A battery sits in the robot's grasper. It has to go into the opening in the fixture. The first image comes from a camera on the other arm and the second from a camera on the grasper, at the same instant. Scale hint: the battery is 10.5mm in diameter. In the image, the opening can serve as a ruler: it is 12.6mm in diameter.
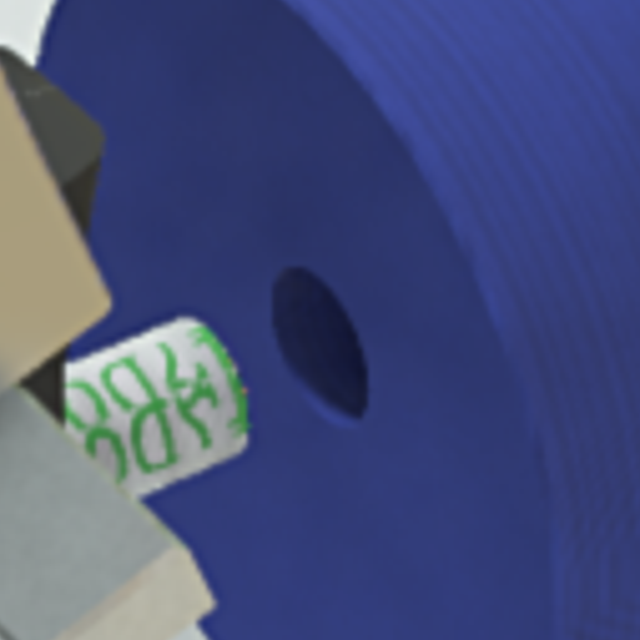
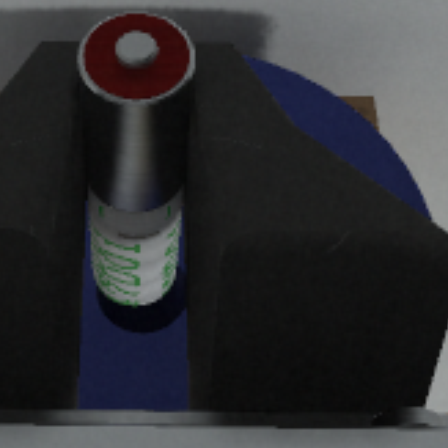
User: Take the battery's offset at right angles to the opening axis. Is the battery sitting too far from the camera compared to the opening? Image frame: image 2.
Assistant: No
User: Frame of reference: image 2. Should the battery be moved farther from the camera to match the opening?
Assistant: Yes
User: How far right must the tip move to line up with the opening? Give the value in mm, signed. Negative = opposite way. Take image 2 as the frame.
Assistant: +1.0
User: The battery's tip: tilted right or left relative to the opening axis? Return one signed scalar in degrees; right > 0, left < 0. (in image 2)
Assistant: 0
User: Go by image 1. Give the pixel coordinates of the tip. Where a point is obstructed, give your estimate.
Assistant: (211, 385)
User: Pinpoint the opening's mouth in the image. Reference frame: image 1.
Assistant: (319, 346)
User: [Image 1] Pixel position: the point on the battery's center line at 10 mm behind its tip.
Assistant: (95, 434)
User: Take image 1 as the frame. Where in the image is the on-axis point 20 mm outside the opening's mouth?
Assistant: (90, 443)
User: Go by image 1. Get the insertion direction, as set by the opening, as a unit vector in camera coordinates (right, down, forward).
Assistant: [0.84, -0.31, 0.45]
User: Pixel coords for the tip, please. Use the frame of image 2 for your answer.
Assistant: (134, 267)
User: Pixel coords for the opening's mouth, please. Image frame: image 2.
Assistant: (142, 289)
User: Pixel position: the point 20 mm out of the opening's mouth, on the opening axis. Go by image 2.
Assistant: (143, 220)
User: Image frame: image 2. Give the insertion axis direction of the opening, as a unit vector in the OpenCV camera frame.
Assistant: [0.00, 0.56, 0.83]
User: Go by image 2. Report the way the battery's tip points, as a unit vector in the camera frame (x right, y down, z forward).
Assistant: [0.00, 0.56, 0.83]
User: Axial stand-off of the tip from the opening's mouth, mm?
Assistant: 10.2 mm
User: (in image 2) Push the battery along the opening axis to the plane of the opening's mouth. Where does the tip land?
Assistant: (134, 300)
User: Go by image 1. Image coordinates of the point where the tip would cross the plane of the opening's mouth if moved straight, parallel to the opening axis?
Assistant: (327, 336)
